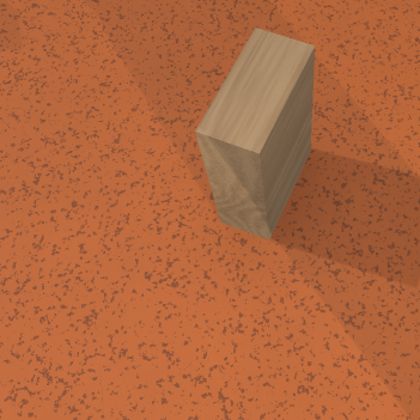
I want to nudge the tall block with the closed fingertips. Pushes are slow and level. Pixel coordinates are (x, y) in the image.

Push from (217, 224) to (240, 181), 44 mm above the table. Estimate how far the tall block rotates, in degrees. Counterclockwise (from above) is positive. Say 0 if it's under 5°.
0

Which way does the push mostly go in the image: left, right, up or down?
up
